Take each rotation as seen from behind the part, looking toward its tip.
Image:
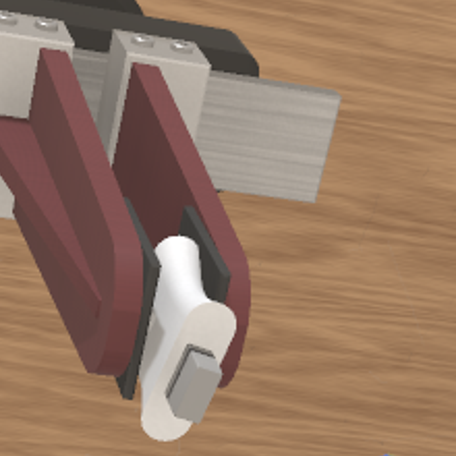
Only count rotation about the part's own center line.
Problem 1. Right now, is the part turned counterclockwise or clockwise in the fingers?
Counterclockwise
